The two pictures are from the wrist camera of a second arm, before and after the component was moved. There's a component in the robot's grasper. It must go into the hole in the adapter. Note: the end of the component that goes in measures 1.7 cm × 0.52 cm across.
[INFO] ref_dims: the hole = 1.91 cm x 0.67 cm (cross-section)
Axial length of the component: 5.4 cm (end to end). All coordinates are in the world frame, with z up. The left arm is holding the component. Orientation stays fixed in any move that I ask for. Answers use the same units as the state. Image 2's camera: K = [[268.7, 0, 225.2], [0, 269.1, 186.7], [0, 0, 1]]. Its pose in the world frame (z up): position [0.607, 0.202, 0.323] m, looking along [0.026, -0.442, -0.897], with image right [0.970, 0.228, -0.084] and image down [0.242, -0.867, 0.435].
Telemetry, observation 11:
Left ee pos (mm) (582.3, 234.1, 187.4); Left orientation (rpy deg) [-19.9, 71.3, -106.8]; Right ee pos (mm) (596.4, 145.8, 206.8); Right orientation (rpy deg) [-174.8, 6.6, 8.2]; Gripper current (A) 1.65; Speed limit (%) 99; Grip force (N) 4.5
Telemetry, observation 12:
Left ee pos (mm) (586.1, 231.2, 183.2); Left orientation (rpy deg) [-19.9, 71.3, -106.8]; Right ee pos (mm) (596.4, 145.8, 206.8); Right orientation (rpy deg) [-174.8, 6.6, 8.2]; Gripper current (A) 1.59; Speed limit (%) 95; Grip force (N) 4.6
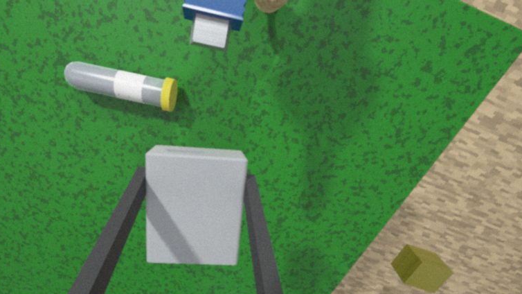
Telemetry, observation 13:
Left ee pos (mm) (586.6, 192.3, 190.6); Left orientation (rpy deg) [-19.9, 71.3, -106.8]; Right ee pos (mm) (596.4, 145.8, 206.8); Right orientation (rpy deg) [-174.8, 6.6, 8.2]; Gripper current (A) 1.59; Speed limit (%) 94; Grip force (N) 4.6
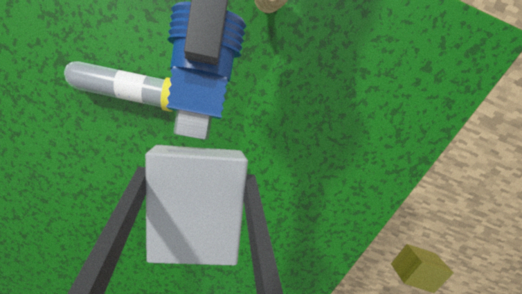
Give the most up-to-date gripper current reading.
1.59 A
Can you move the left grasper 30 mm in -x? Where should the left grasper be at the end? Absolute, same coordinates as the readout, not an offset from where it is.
(556.6, 192.3, 190.6)
